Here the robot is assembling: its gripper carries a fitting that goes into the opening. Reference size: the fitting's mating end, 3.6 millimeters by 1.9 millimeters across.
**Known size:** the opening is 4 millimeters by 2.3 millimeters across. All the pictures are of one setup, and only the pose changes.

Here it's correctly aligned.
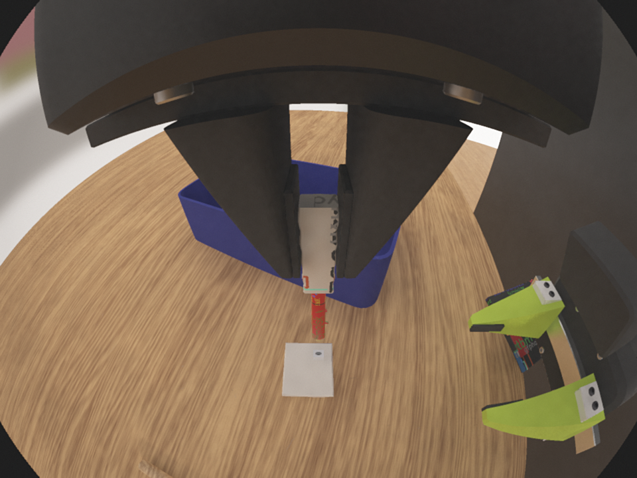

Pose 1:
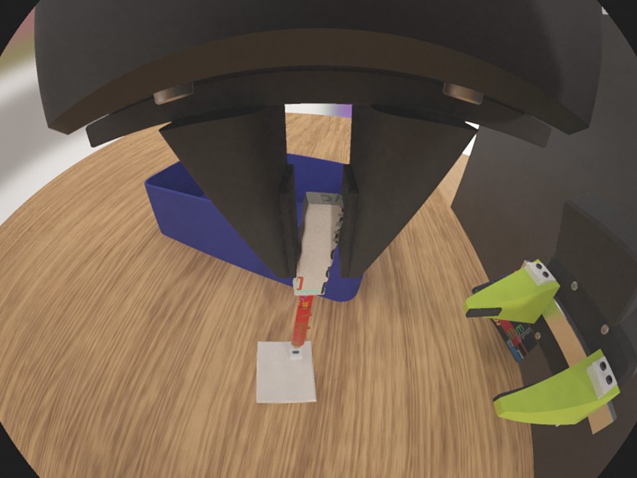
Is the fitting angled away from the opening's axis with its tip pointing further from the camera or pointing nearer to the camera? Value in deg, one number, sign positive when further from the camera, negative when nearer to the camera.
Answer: -2
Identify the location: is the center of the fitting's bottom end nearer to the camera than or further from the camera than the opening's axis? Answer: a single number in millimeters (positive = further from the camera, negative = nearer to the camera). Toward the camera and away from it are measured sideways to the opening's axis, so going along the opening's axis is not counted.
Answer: 1.0
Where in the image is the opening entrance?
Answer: (295, 352)
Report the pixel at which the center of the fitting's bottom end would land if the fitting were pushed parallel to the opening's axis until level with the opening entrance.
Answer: (296, 350)

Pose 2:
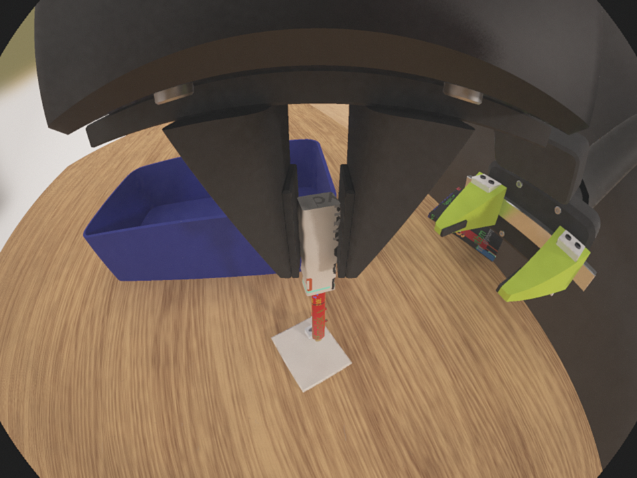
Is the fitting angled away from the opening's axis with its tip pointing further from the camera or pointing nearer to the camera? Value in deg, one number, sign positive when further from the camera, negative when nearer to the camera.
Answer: -3
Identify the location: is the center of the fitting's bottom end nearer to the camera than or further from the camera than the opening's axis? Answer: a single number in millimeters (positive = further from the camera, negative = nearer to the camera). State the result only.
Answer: -6.5
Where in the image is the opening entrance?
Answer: (311, 329)
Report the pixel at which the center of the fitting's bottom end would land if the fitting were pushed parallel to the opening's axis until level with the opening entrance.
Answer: (318, 340)

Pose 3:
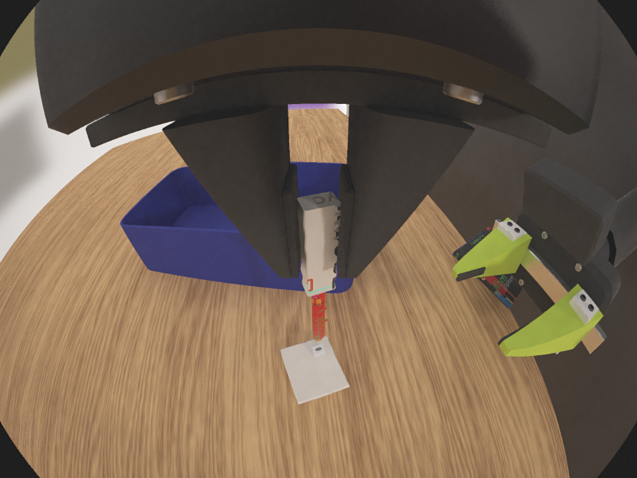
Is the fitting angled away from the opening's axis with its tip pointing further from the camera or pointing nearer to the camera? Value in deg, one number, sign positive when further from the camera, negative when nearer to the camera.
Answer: 0
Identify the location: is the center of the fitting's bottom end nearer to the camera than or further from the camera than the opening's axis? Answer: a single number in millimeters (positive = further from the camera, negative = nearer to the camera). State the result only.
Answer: 0.1
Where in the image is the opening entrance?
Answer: (318, 349)
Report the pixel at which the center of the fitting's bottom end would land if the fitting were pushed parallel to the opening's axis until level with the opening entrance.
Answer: (318, 348)
